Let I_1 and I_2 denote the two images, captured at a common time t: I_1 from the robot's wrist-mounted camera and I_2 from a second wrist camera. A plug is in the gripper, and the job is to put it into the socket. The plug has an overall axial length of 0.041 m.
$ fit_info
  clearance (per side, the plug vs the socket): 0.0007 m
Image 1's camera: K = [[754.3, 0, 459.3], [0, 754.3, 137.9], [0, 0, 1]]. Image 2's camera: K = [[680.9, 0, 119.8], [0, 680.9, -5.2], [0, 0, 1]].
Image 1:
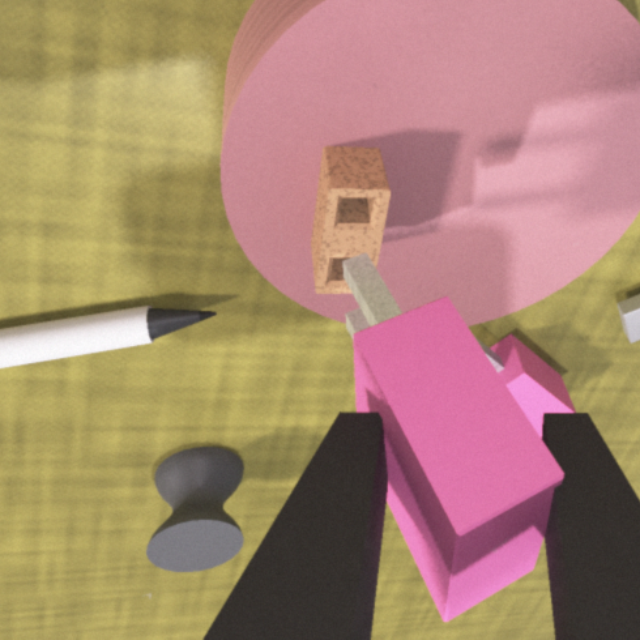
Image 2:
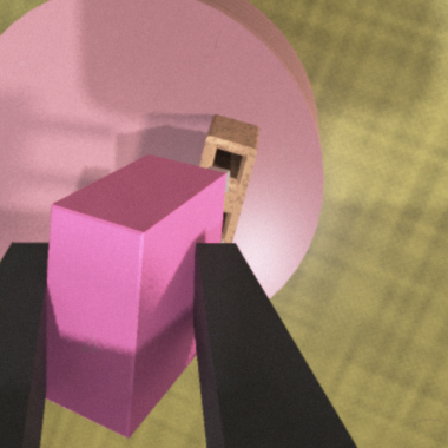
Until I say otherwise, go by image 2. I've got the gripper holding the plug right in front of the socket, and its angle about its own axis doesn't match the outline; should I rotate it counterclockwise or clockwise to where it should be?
Rotate it 10° clockwise.

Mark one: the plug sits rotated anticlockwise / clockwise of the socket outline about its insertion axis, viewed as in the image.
anticlockwise

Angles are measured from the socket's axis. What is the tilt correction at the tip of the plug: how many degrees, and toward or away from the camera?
5° toward the camera

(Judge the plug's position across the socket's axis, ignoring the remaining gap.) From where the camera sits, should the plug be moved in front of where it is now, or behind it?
behind

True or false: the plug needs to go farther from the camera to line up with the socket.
True

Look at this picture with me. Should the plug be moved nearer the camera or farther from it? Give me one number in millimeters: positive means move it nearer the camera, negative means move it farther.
-1.3 mm

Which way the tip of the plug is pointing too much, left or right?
It points too much to the right.
